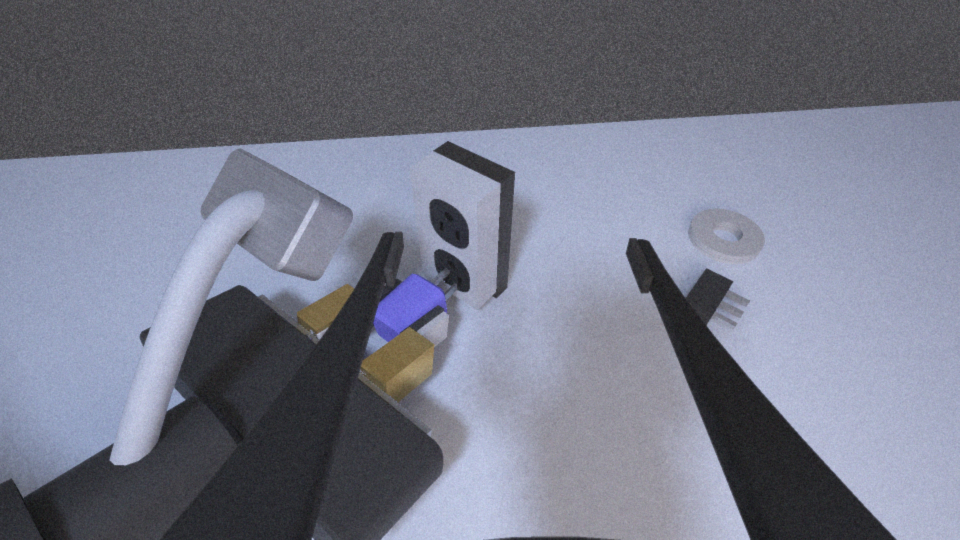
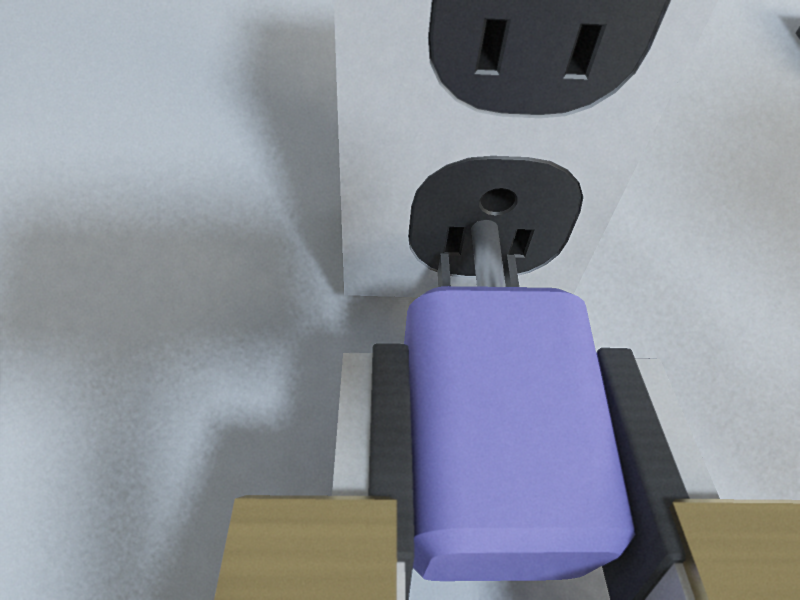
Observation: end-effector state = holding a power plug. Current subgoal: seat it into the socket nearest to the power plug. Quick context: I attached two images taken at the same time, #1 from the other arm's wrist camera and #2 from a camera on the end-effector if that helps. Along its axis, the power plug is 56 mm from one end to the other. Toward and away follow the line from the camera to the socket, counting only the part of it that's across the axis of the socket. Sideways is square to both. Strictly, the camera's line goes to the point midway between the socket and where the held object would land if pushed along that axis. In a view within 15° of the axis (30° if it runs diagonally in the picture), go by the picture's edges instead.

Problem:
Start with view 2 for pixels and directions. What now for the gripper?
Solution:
Swing the power plug's tail end 2° to the near side, pivoting on its tip. Move the power plug 2.8 mm right and 4.0 mm to the near side. Then push it straight in.
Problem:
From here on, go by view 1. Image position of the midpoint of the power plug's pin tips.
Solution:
(448, 276)
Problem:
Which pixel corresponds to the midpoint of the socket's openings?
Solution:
(451, 271)
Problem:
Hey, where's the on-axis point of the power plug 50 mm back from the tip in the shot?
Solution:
(394, 328)
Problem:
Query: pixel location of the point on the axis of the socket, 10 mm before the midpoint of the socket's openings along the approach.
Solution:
(441, 280)
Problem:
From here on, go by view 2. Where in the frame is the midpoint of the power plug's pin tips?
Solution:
(479, 246)
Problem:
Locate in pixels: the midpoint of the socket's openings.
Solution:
(492, 224)
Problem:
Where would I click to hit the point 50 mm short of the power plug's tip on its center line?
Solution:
(509, 525)
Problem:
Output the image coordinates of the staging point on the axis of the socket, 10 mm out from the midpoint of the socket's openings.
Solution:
(497, 267)
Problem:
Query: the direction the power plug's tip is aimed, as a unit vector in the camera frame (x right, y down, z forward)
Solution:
[-0.02, -0.83, 0.55]
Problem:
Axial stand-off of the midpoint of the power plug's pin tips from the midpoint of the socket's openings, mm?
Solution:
1.5 mm
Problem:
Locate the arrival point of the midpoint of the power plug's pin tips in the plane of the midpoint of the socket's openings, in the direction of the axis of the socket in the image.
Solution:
(478, 240)
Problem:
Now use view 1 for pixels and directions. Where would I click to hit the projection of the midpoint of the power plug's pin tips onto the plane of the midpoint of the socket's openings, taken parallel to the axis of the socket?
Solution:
(449, 274)
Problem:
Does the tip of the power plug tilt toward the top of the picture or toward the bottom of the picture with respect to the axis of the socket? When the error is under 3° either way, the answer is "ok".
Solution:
ok
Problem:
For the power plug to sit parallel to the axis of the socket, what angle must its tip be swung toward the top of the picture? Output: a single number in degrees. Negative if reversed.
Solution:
-2
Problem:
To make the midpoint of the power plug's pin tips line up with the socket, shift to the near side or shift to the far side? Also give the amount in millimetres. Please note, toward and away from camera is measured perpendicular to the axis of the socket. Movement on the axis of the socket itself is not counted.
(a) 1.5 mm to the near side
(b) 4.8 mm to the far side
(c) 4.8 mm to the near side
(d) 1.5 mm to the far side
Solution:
c
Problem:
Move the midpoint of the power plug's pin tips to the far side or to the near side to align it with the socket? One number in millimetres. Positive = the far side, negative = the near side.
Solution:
-4.8
